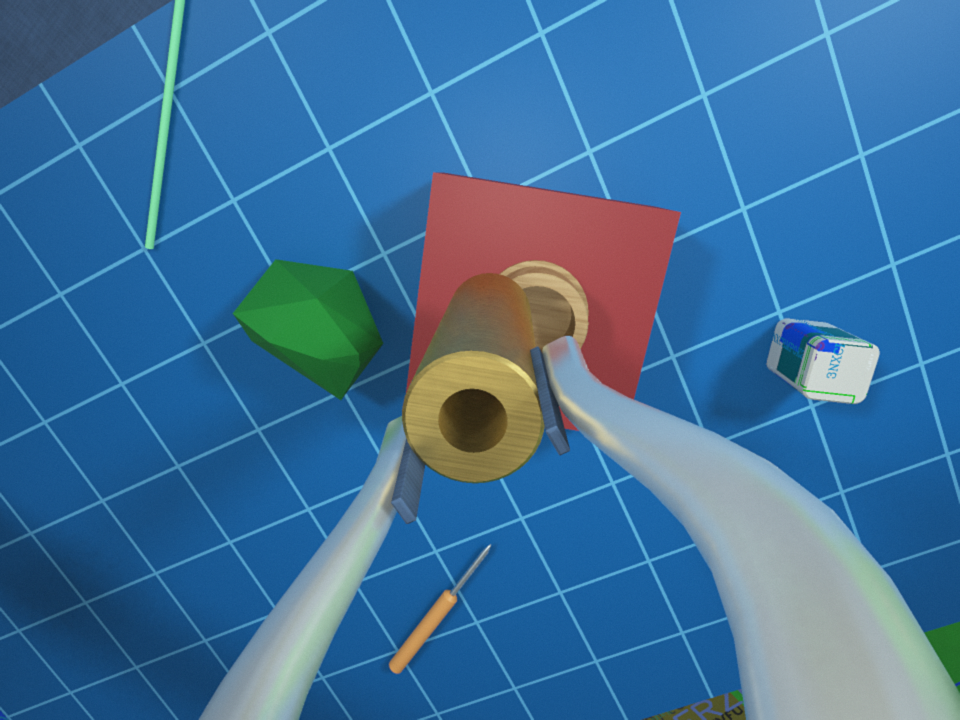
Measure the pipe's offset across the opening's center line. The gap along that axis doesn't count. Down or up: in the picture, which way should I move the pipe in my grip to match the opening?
down

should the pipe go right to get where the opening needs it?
yes
